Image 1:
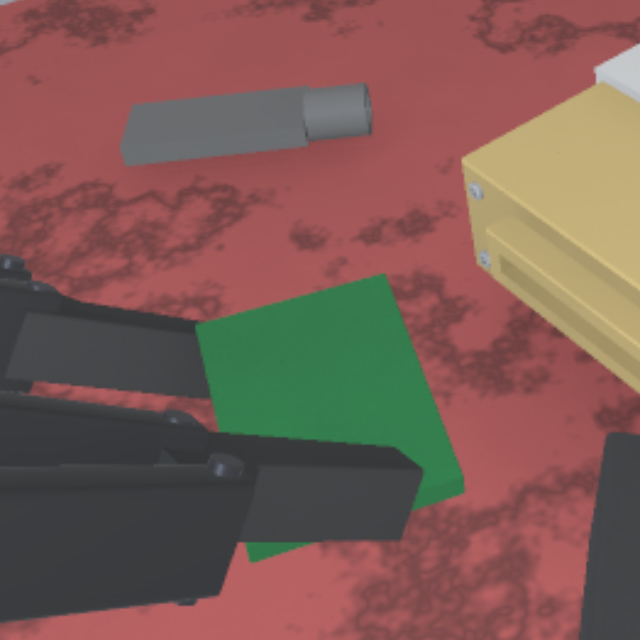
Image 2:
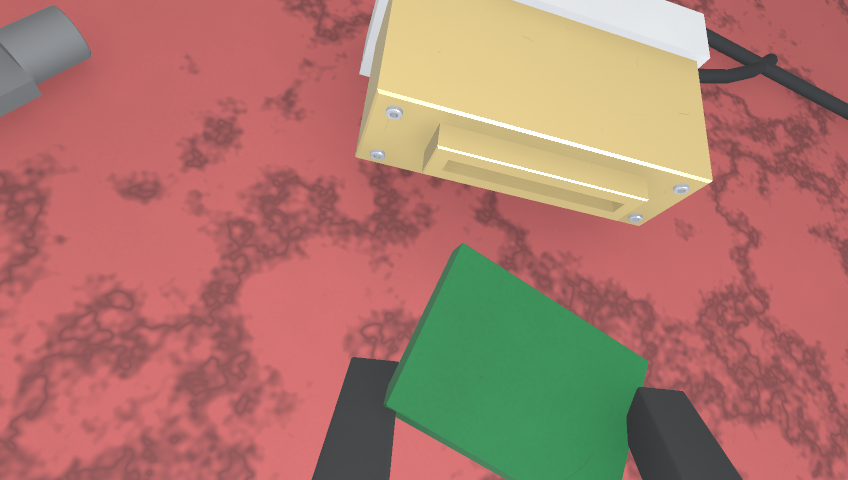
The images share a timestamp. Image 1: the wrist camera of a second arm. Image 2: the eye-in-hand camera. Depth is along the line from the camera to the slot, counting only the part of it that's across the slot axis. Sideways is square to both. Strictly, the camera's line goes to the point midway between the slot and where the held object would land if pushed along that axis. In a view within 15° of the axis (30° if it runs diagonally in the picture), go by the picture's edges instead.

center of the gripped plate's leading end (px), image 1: [422, 375]
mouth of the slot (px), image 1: [577, 323]
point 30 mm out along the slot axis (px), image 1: [456, 403]
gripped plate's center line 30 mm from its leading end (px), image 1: [256, 425]
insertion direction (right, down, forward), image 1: [0.75, -0.42, 0.50]
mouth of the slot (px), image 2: [535, 187]
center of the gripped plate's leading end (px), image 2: [552, 306]
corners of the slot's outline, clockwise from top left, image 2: [448, 159], [624, 204], [613, 212], [441, 170]
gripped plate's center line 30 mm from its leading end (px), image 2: [507, 438]
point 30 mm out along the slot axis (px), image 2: [532, 296]
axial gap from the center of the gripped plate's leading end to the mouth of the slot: 35 mm
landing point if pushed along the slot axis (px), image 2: [553, 166]
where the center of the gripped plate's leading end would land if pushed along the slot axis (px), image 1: [571, 280]

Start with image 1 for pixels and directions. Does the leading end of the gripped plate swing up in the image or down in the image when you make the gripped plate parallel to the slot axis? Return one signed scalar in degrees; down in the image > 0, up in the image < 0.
-16

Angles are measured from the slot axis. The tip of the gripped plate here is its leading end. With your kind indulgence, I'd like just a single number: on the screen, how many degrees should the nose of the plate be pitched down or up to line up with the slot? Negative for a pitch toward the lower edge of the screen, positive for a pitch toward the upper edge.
+16°

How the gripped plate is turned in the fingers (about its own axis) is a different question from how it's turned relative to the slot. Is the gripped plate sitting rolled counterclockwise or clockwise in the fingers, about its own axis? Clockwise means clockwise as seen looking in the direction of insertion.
clockwise

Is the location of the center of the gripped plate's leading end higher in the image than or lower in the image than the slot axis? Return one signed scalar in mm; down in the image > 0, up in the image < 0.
-8

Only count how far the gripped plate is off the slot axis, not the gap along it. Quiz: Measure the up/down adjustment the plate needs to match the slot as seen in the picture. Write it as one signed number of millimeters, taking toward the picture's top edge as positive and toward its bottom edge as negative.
-8 mm

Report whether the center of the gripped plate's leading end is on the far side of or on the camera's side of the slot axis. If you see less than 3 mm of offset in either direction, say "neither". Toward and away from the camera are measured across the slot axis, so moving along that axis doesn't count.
camera's side

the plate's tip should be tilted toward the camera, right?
no

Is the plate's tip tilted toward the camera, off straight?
Yes.

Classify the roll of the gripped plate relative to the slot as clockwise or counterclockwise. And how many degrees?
clockwise, 6 degrees

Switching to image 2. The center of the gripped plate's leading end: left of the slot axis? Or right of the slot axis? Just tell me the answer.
right

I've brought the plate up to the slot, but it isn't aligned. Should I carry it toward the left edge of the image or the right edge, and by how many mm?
The left edge, 4 mm
